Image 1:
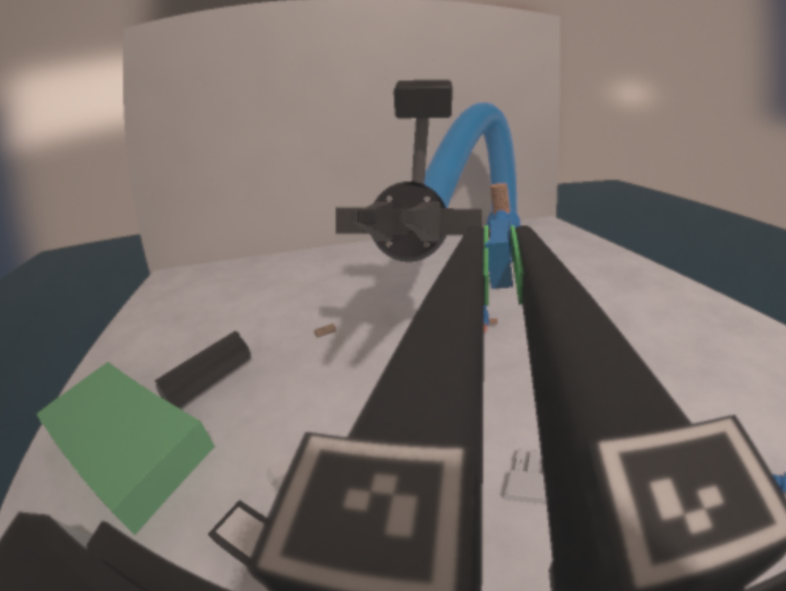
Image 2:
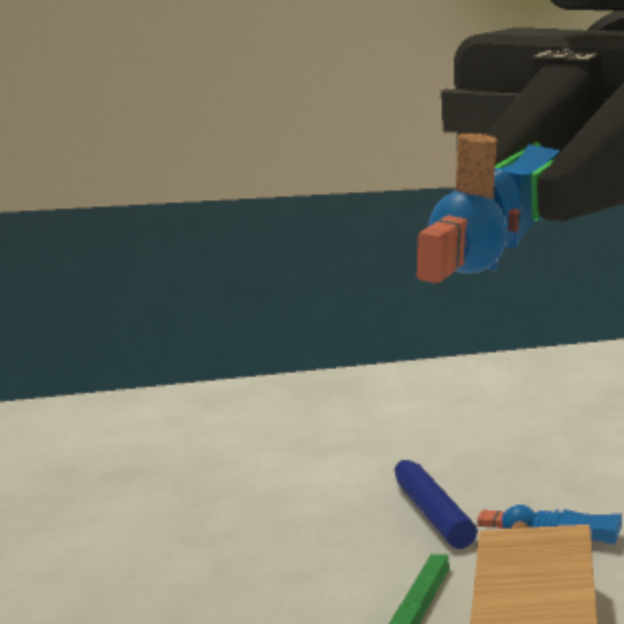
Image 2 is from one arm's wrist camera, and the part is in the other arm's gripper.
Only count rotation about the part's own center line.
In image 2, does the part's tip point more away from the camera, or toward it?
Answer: toward
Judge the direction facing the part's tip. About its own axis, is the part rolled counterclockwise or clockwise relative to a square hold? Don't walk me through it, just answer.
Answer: clockwise
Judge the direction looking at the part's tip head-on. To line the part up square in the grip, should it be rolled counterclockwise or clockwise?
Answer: counterclockwise
